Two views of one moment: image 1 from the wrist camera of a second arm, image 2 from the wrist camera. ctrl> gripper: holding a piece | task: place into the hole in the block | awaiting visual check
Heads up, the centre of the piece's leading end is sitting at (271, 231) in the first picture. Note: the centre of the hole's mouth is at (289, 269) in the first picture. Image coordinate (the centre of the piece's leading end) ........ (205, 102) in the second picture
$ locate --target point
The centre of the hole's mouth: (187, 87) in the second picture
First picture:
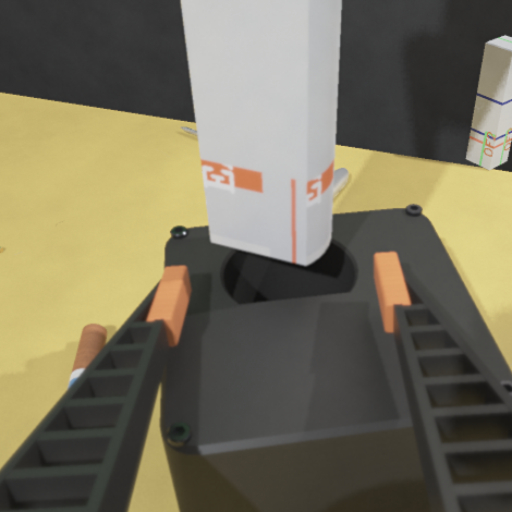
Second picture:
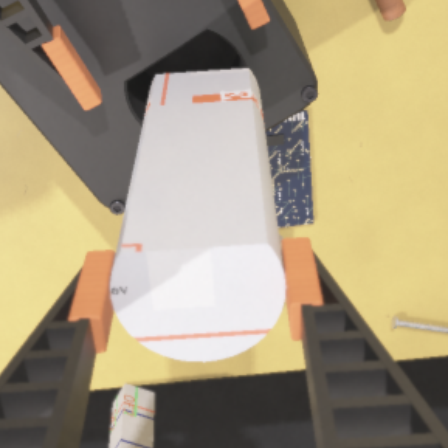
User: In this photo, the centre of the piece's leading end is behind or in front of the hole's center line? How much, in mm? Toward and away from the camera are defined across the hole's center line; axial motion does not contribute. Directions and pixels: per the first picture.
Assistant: 2 mm behind

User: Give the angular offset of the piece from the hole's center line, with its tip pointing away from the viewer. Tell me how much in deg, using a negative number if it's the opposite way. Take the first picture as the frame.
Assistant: 4

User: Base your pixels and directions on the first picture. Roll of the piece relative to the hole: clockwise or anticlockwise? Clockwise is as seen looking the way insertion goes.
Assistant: Clockwise

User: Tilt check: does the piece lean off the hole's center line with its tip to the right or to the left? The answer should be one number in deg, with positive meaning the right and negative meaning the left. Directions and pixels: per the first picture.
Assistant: 0
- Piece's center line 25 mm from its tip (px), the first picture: (268, 168)
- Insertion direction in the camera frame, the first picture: [0.00, 0.78, 0.62]
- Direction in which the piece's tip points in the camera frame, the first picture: [-0.01, 0.73, 0.68]
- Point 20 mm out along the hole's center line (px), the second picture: (188, 110)
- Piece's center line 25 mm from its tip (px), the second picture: (204, 128)
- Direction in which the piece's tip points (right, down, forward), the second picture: [-0.02, -0.50, 0.87]
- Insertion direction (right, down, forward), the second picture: [-0.06, -0.55, 0.83]
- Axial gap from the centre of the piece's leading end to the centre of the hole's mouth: 14 mm
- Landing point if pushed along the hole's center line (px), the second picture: (203, 86)
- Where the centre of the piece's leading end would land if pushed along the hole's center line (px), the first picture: (272, 266)

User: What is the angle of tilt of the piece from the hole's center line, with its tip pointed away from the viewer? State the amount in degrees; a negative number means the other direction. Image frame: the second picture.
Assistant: 4

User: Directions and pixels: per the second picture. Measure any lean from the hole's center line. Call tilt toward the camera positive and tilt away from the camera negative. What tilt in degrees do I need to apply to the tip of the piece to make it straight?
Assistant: +4°

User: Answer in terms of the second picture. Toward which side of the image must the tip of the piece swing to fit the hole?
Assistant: Left

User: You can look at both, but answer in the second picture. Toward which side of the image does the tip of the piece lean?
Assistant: Right
